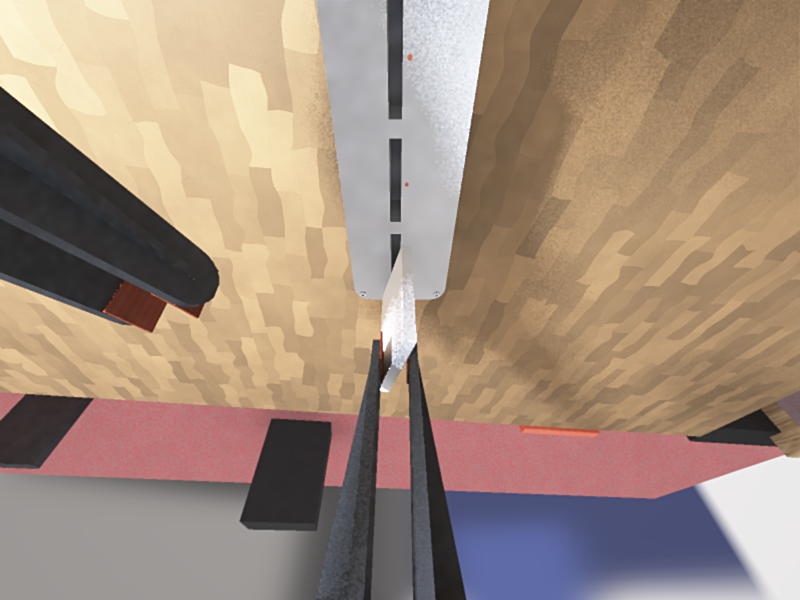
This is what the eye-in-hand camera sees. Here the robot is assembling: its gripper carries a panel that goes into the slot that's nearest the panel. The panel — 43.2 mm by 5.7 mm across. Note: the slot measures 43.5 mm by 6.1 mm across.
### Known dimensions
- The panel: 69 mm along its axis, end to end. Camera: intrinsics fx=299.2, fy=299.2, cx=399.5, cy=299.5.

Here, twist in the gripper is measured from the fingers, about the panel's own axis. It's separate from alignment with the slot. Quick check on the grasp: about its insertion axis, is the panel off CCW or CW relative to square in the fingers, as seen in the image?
CW
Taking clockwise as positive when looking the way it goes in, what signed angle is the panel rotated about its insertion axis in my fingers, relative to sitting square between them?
17°
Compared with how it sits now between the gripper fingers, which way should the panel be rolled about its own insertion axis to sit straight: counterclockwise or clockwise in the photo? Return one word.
counterclockwise
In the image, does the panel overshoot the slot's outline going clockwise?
Yes.
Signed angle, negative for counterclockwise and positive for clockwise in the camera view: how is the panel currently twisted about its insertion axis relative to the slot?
17°
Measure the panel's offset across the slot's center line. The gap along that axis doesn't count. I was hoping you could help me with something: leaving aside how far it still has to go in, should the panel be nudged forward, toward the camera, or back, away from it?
forward
